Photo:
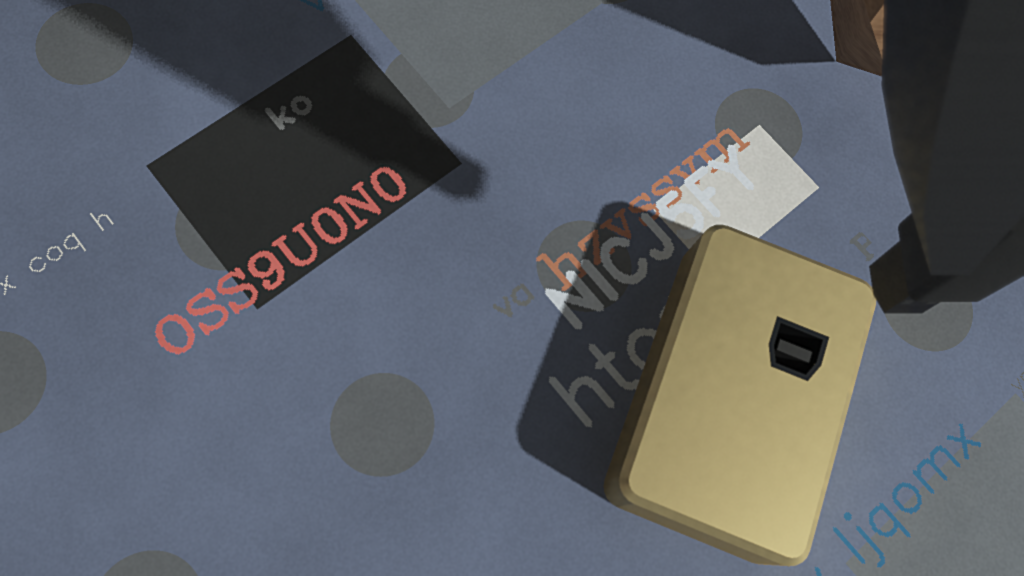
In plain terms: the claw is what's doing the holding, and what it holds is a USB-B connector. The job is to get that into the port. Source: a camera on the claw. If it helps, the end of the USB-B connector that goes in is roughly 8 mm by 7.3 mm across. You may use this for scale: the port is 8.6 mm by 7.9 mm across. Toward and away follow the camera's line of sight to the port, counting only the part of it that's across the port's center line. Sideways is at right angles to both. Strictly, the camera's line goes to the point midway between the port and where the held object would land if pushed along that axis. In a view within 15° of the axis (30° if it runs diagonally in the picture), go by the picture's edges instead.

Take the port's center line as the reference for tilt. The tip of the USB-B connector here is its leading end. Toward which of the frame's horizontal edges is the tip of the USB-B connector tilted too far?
Toward the bottom edge

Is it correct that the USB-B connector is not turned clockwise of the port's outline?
Yes

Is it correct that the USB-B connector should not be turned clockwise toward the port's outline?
No

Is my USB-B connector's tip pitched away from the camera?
Yes.

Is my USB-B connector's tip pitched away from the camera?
Yes.
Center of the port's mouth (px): (796, 350)
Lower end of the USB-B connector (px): (898, 290)
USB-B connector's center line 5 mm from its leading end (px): (914, 279)
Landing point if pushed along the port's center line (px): (796, 345)
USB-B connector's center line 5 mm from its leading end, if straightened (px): (917, 279)
